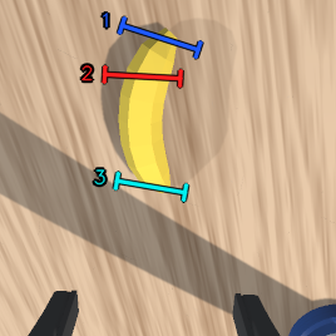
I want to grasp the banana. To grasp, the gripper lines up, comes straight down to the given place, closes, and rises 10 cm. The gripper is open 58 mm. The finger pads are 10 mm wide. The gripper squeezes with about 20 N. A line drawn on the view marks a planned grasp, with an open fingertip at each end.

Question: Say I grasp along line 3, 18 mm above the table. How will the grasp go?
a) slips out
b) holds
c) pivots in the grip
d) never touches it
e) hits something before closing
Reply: a
